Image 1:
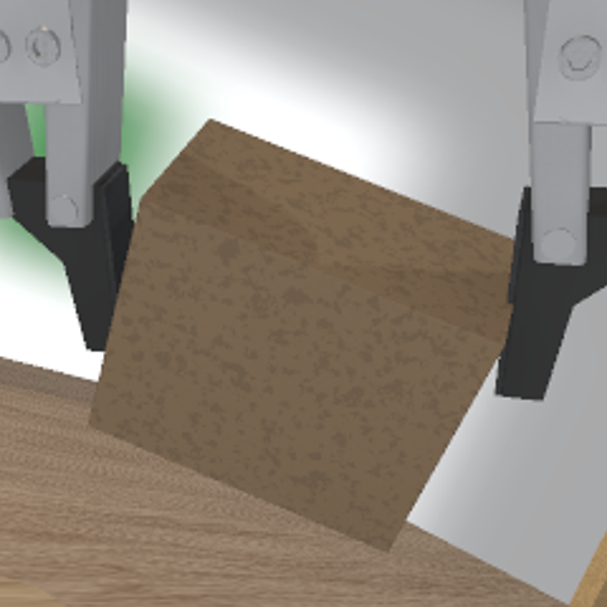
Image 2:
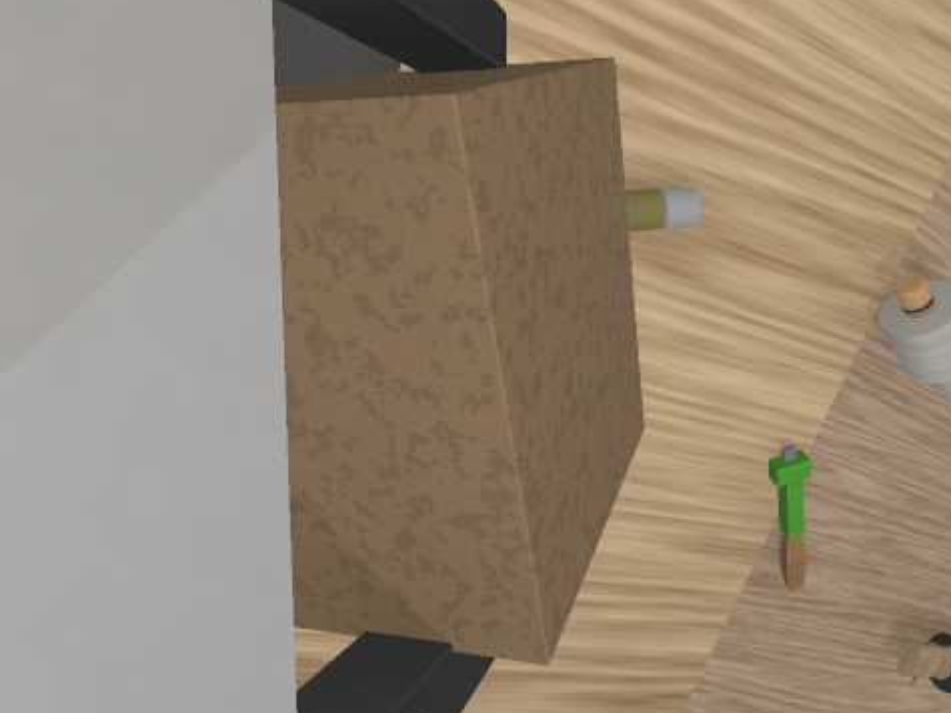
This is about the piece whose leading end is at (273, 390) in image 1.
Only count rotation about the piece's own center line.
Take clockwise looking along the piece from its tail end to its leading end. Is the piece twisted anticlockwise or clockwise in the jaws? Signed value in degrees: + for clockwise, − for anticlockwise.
-19.0

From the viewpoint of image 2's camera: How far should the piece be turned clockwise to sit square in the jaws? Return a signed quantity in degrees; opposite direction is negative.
+19.0
